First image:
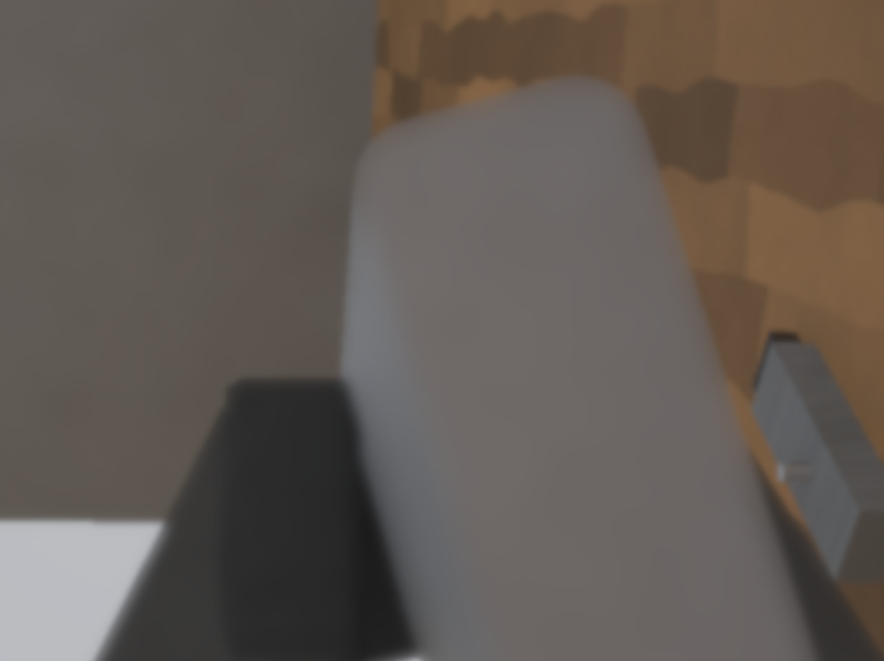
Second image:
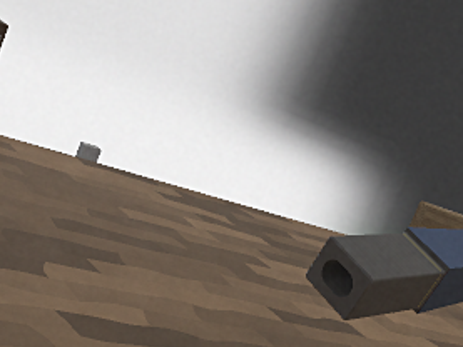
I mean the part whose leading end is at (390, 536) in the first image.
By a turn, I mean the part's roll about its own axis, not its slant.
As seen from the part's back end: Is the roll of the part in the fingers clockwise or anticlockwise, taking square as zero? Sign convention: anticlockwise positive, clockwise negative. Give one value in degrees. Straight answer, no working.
16

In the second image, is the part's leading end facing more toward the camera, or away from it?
toward
